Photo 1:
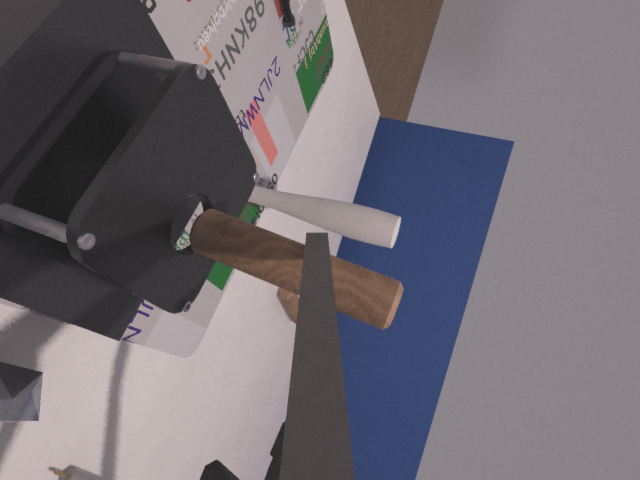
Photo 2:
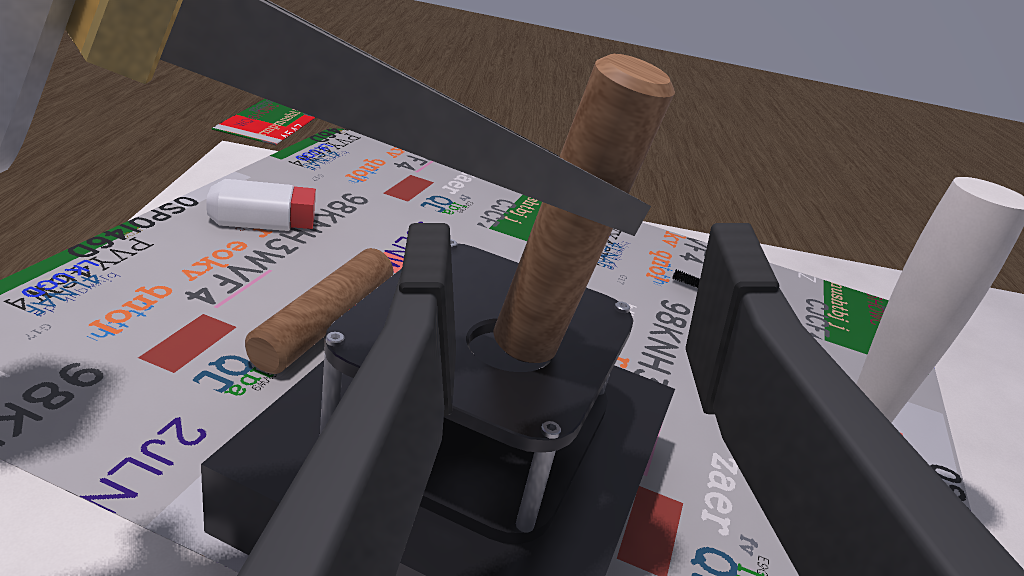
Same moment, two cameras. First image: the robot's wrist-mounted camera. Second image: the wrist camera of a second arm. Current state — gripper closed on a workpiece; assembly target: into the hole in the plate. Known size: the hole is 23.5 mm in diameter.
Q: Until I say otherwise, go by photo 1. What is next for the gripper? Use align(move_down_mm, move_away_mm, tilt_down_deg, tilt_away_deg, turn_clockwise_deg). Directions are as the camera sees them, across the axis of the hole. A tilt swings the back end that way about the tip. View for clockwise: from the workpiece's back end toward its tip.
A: align(-0.9, -3.6, -4, -7, 0)

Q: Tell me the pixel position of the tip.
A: [200, 229]

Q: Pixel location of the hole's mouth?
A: [193, 224]

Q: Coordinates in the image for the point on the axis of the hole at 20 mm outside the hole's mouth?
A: [236, 238]

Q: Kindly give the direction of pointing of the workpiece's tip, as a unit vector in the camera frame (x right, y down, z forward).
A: [-0.92, -0.35, 0.19]

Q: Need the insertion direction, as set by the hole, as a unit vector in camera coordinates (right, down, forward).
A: [-0.91, -0.27, 0.31]

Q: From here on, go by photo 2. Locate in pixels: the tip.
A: [523, 344]

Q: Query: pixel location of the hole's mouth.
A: [510, 343]

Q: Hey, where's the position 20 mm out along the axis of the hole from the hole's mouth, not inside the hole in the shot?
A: [523, 283]

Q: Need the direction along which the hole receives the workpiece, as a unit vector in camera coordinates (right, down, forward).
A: [-0.18, 0.84, 0.51]

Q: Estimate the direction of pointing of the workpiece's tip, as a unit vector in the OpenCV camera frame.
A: [-0.30, 0.77, 0.56]

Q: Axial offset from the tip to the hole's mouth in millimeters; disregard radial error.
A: 1.2 mm

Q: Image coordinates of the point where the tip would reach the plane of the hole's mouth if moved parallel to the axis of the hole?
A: [522, 348]

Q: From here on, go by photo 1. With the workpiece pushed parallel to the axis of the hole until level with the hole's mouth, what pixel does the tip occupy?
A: [197, 228]

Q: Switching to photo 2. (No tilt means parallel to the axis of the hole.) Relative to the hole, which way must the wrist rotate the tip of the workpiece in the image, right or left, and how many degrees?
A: Right, 8 degrees

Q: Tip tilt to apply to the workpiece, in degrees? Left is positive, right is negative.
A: -8°
